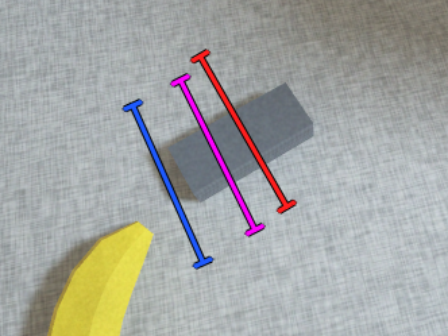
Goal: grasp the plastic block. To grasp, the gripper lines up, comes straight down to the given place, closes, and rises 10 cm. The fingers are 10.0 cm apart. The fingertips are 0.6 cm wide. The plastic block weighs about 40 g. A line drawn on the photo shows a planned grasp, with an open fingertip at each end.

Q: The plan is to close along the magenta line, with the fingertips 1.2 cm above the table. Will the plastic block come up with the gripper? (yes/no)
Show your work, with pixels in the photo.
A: Open fingertips: [180, 80] and [254, 229]
Way in: clear.
The fingers overlap it by 0.8 cm from their tips.
Width at the pads: 2.9 cm
Once gripped, the pads press on it head-on.
Weight: about 40 g
Center of mass: [243, 141], 1.6 cm horizontally from the middle of where it's gripped
The pads can hold that.
Answer: yes
